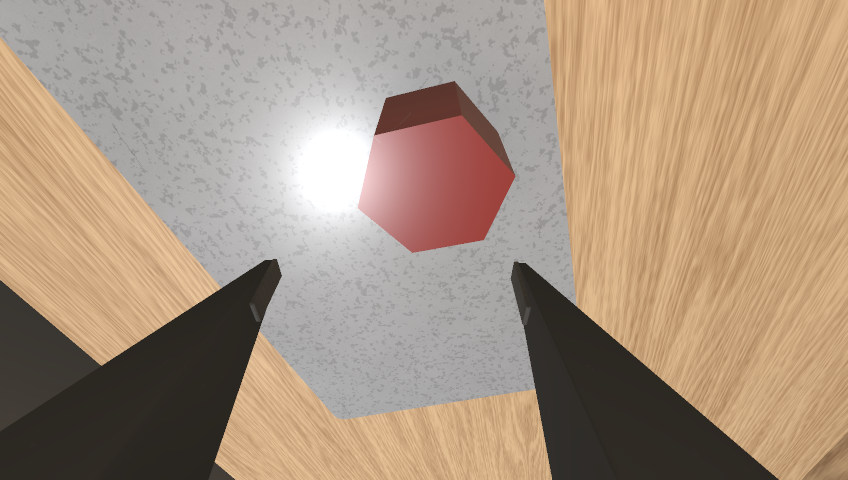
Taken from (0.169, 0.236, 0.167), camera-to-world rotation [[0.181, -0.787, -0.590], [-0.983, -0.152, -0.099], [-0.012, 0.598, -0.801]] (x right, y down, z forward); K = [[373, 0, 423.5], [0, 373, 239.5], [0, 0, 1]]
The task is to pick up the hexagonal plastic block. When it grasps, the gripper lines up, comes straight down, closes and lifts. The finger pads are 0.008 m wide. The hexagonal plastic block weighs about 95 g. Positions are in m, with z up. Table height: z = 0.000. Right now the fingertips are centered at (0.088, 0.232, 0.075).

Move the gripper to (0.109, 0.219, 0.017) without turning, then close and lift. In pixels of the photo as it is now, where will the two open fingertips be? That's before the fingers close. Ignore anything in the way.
(352, 144) and (533, 145)

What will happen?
It's held firmly, and lifts cleanly.

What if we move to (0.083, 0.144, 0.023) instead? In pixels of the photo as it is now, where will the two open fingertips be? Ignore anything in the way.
(506, 230) and (668, 231)

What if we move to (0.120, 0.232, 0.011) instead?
(325, 107) and (509, 109)
